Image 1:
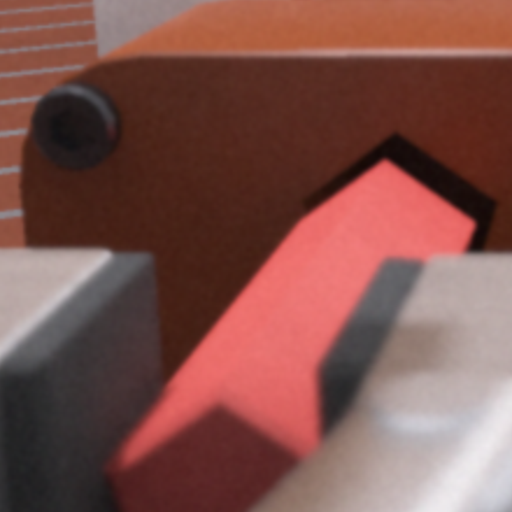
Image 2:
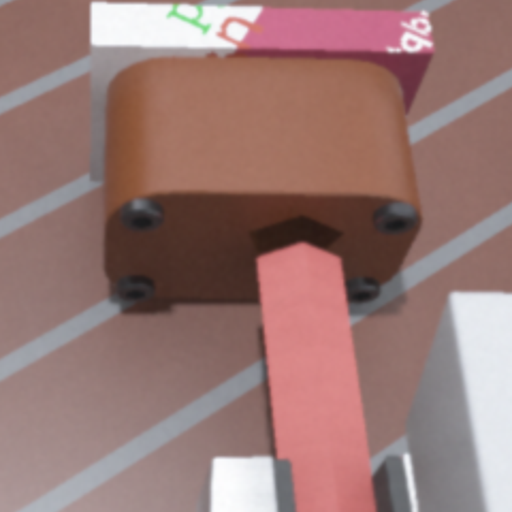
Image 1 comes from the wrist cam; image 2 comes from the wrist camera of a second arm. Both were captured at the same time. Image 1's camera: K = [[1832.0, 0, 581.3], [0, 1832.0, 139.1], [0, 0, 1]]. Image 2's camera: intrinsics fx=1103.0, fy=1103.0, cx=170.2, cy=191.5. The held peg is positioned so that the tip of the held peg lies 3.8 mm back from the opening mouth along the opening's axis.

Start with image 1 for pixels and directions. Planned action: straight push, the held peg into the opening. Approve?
Yes. It's lined up and straight, so slide it straight in.
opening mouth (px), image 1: (400, 232)
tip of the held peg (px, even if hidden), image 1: (390, 247)
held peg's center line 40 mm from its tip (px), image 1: (251, 473)
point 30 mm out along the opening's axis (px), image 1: (300, 376)
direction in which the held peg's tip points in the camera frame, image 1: [0.08, -0.24, 0.97]
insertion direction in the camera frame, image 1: [0.10, -0.24, 0.97]
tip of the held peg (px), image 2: (295, 261)
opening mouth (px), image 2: (294, 240)
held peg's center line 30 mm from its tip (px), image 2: (319, 450)
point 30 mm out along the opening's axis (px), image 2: (311, 424)
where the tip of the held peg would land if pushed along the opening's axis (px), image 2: (293, 240)
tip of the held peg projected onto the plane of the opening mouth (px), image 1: (400, 232)
